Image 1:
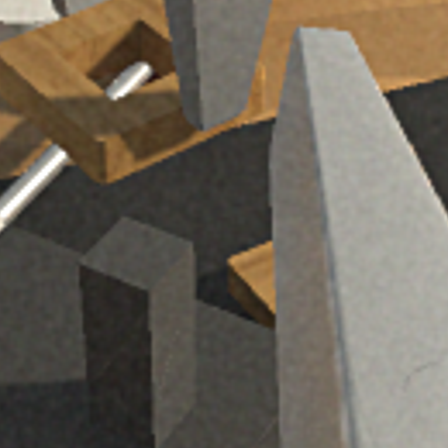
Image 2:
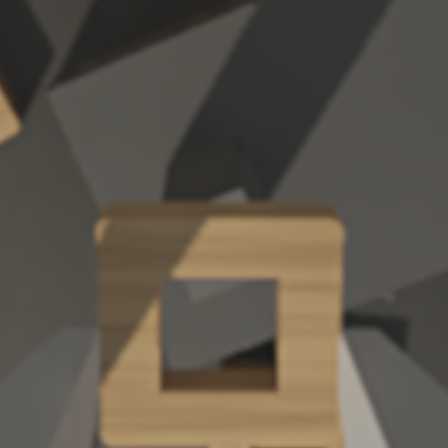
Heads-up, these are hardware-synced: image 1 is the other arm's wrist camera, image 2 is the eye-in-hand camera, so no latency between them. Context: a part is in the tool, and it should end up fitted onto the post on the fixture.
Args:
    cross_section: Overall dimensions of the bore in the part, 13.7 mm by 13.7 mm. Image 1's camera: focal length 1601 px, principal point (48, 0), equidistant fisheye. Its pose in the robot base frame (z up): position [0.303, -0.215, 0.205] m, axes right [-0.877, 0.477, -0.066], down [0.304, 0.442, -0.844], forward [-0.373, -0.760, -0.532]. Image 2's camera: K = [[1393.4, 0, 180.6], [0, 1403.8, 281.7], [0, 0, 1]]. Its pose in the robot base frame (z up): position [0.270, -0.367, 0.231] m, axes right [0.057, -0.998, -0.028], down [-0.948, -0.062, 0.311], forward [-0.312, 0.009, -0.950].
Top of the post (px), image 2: (217, 246)
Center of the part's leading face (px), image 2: (219, 314)
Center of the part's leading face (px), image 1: (128, 101)
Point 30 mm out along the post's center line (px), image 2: (216, 320)
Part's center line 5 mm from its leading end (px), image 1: (127, 71)
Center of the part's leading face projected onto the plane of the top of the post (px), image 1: (135, 251)
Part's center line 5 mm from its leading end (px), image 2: (219, 329)
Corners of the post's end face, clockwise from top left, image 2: (157, 222), (241, 188), (275, 269), (193, 302)
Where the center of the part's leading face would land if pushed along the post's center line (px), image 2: (219, 246)
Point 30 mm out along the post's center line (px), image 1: (129, 87)
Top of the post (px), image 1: (136, 252)
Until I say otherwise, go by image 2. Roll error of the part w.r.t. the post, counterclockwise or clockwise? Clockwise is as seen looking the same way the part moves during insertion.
Clockwise
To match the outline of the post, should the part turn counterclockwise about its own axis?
Yes
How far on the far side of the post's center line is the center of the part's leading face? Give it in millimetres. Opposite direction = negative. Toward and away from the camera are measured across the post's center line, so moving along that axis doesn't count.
+0.1
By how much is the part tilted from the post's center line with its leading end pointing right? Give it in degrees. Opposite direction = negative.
0
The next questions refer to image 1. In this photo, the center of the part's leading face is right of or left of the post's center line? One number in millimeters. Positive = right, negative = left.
-0.1
